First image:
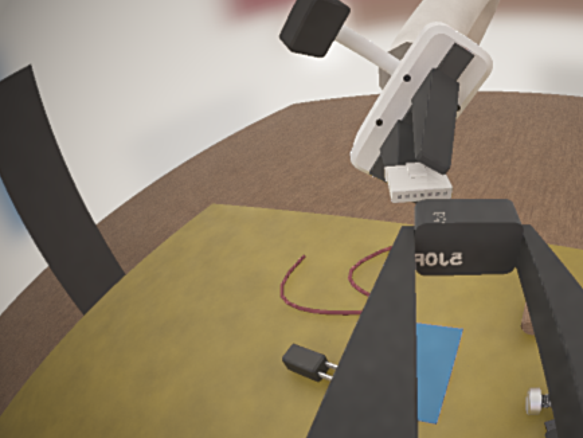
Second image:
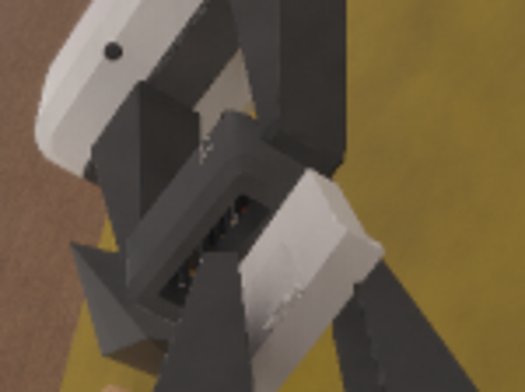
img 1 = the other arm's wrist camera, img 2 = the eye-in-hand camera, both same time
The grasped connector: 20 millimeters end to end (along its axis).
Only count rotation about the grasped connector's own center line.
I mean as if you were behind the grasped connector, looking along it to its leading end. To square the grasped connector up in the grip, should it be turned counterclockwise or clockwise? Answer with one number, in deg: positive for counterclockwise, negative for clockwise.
31

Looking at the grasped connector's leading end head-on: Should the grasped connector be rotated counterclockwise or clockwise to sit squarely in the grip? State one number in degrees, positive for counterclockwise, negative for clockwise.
-31

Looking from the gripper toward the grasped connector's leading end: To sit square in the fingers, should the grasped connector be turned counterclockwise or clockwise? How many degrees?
counterclockwise, 31°

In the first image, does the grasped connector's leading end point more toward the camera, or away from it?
toward

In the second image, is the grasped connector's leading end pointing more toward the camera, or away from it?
away
